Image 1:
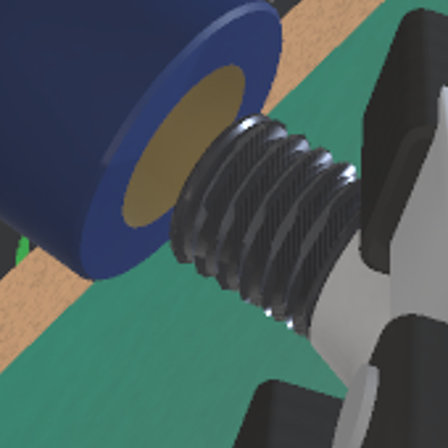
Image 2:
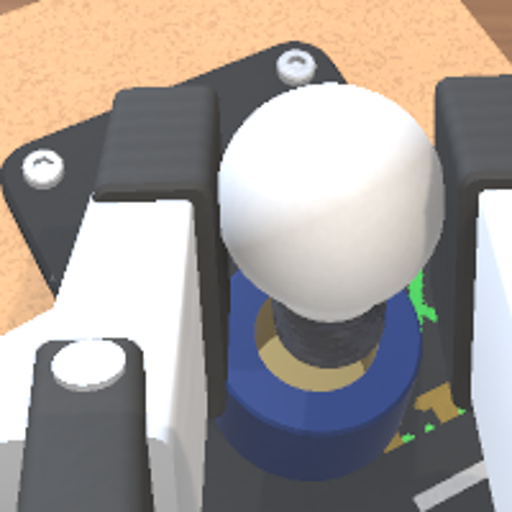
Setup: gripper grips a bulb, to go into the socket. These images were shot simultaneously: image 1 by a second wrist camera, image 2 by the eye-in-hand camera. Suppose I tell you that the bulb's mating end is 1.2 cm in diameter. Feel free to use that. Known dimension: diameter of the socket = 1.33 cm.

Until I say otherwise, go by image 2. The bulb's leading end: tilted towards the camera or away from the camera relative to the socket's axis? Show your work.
Leading end at (328, 318)
30 mm back along its center line: (330, 168)
If it were straight, that would be at (359, 158)
The difference has a component of 14.9 px towards the camera
At about 9.61 px/mm, that's 14.9 / 9.61 = 1.6 mm
Its rear end leans asin(1.6 / 30) = 3° that way, so its leading end points away from the camera
Answer: Away

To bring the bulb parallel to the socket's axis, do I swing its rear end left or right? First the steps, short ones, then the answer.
Leading end at (328, 318)
30 mm back along its center line: (330, 168)
If it were straight, that would be at (359, 158)
The difference has a component of 26.4 px left
At about 11.64 px/mm, that's 26.4 / 11.64 = 2.3 mm
Its rear end leans asin(2.3 / 30) = 4° that way, so its leading end points right
Answer: Right
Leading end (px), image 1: (218, 184)
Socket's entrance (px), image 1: (185, 146)
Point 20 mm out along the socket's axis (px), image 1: (421, 310)
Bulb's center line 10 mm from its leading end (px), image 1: (337, 256)
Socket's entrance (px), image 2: (316, 333)
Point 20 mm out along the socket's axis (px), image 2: (334, 237)
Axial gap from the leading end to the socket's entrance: 3.3 mm
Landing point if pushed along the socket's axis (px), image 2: (326, 332)
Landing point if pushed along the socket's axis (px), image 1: (180, 158)
